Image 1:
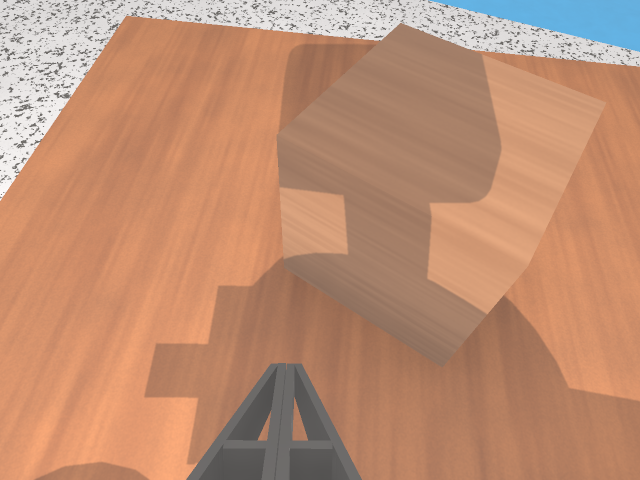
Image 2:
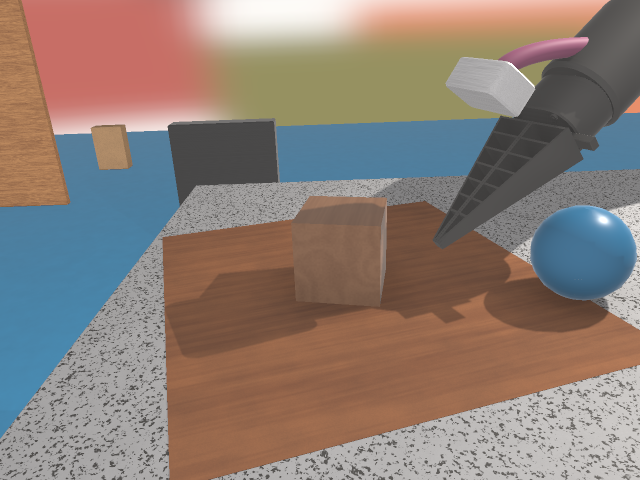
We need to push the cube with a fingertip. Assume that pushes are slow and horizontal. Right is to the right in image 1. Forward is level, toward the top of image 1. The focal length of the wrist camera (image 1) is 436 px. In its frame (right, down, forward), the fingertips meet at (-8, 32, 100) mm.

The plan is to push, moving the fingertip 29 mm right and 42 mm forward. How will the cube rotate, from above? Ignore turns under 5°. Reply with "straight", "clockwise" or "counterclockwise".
straight

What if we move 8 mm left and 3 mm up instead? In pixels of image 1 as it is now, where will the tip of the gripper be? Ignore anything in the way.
(247, 373)

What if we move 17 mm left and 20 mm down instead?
(223, 400)

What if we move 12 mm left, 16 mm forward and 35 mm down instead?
(254, 362)
